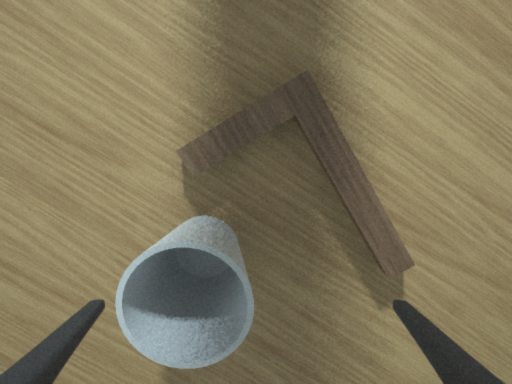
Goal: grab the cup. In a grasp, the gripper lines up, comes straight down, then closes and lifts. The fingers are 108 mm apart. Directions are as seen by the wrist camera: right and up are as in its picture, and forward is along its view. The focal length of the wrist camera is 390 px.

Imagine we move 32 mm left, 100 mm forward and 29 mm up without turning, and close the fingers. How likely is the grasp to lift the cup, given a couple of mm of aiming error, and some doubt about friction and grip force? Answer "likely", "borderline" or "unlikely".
unlikely

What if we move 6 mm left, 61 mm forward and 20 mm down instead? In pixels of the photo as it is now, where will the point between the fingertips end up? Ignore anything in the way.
(240, 307)

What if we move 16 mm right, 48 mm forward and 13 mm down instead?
(282, 301)
